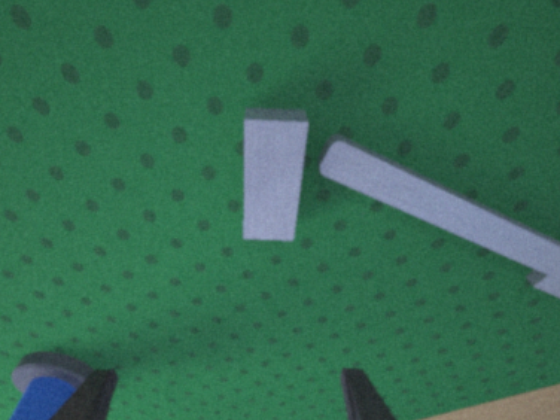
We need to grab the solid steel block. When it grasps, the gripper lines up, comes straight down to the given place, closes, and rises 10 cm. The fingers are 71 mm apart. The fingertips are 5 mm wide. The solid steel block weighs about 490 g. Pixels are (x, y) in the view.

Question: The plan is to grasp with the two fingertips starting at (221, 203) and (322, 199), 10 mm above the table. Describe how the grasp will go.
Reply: It's held firmly, and lifts cleanly.
